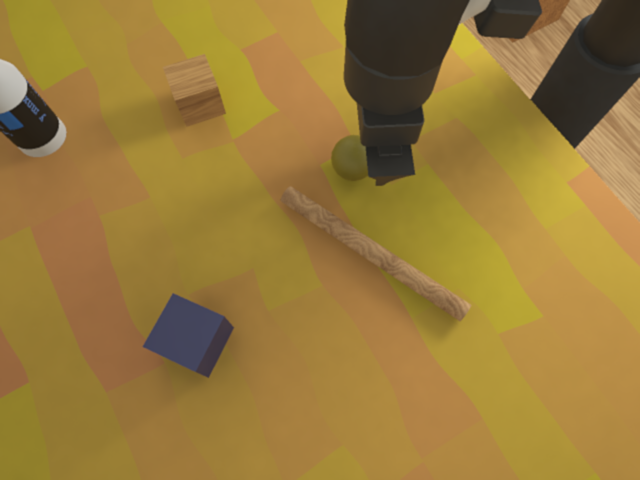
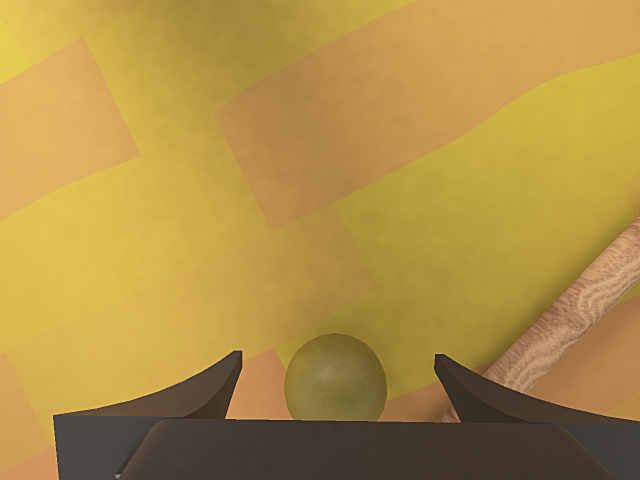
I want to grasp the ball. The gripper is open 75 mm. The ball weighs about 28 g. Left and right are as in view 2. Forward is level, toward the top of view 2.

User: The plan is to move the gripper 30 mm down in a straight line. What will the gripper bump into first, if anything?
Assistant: Nothing
